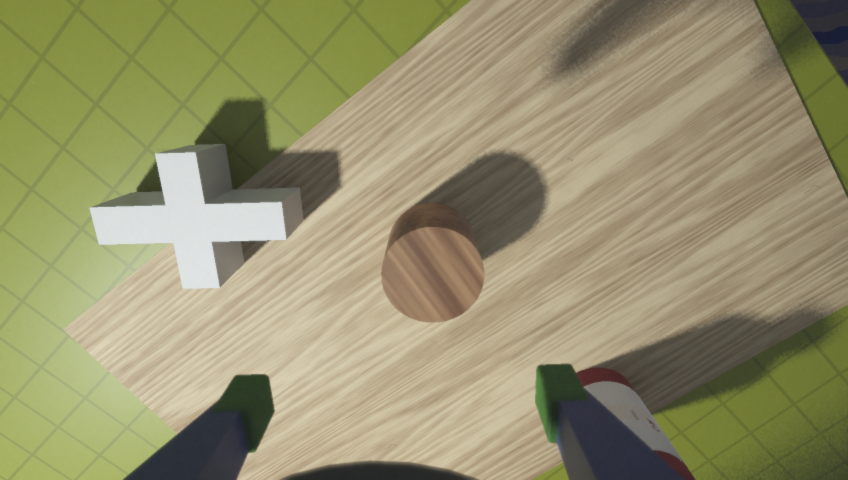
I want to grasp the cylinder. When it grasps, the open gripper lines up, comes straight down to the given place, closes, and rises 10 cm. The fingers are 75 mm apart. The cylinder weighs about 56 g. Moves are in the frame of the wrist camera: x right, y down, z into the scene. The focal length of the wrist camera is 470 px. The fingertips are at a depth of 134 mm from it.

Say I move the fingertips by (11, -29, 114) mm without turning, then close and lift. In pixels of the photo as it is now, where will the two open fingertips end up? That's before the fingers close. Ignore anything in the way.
(361, 267) and (504, 262)

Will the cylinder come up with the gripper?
Yes

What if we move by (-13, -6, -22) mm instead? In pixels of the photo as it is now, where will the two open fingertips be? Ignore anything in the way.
(189, 396) and (502, 386)

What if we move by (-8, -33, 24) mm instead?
(271, 271) and (492, 263)
